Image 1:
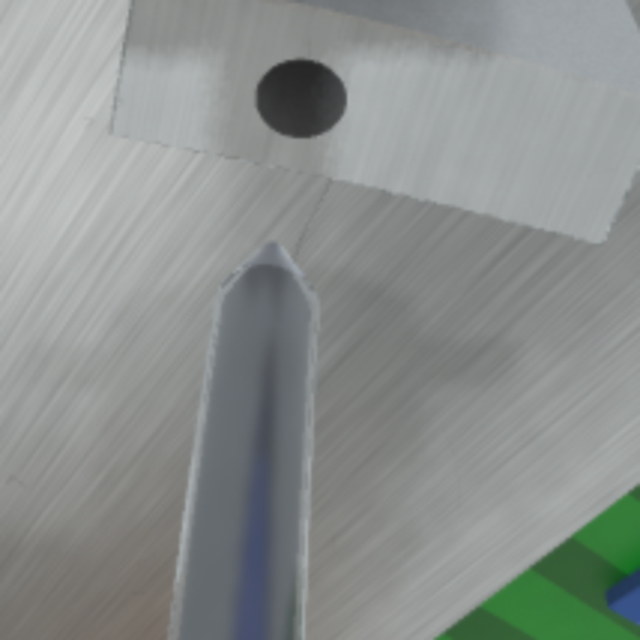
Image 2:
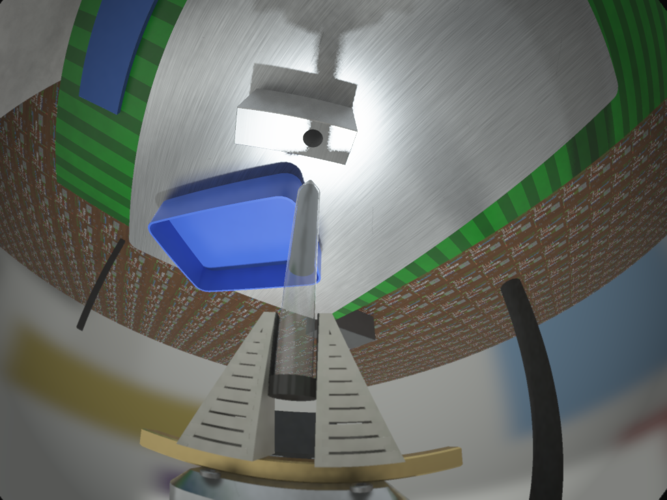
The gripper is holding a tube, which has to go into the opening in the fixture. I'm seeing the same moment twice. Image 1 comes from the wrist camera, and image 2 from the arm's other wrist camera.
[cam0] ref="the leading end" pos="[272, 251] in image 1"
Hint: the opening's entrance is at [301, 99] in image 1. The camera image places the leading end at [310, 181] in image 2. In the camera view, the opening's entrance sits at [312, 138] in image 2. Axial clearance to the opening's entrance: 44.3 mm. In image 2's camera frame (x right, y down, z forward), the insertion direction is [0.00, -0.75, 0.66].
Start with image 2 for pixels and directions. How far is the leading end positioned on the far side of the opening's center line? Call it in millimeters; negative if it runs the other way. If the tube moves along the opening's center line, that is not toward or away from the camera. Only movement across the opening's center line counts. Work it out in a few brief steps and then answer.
Image 2: leading end at [310, 181], opening at [312, 138]
Image 1: leading end at [272, 251], opening at [301, 99]
Let g be the gap along the axis, d the offset away from image 2's camera, and s the offset to the right in image 2
s ≈ 1.8 mm
In image 2 it looks 22.1 mm out along the axis: 0.41 g + 0.91 d - 0.01 s = 22.1
In image 1 it looks 17.1 mm out along the axis: 0.48 g - 0.88 d - 0.03 s = 17.1
Solving: g = 44.0 mm, d = 4.5 mm
Final answer: 4.5
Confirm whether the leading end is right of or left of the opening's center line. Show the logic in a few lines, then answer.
Leading end at [310, 181], opening at [312, 138]
Gap along the axis ≈ 44.3 mm
Pushed straight in, it lands at [314, 144]
Its miss has a component of 2.8 px right
Scale that way ≈ 1.55 px/mm
Offset = 2.8 / 1.55 = 1.8 mm
Final answer: right
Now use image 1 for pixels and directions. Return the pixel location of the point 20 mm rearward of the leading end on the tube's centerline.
[260, 371]
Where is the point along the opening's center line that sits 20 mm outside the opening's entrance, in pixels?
[294, 172]
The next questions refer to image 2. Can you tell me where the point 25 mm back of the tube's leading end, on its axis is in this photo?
[306, 213]
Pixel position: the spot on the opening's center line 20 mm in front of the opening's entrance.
[310, 152]
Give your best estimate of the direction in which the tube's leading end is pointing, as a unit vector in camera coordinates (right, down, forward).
[0.00, -0.75, 0.66]
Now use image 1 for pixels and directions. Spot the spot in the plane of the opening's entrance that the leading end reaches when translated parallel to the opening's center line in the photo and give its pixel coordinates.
[292, 70]
